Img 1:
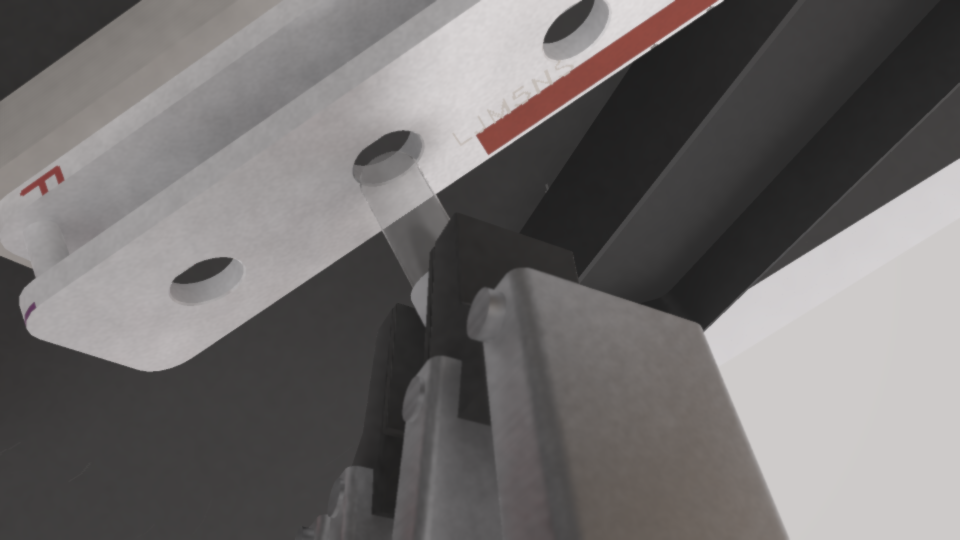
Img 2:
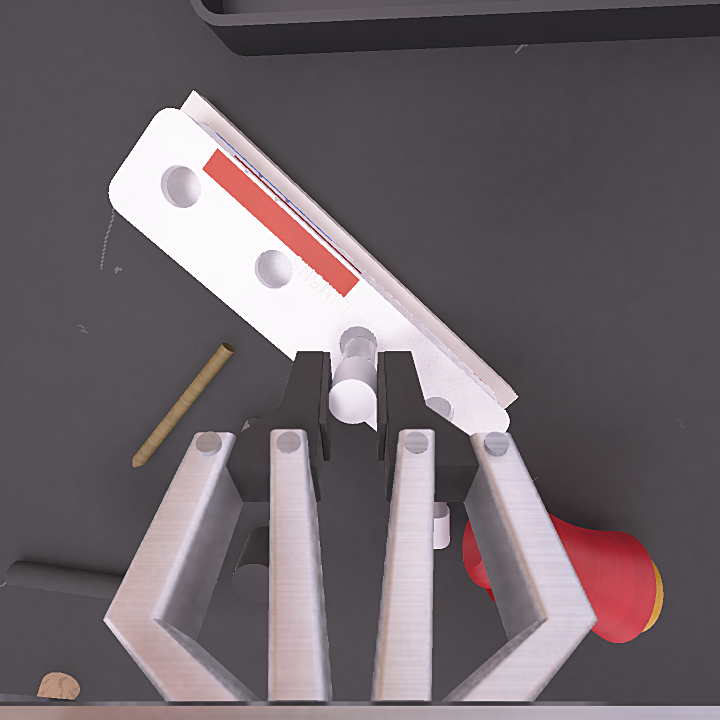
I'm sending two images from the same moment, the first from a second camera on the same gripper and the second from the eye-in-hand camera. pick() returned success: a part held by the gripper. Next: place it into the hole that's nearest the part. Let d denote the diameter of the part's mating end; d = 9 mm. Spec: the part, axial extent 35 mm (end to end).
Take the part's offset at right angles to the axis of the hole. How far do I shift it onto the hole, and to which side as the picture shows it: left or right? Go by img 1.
1 mm to the right
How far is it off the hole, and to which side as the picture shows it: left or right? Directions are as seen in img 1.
1 mm to the left
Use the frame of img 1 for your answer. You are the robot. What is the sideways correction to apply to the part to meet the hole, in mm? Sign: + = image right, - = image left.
+1 mm
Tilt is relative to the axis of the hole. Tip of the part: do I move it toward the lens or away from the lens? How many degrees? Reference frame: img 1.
Toward the lens, 2°
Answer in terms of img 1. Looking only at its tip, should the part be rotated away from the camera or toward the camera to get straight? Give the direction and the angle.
Toward the camera, 2°
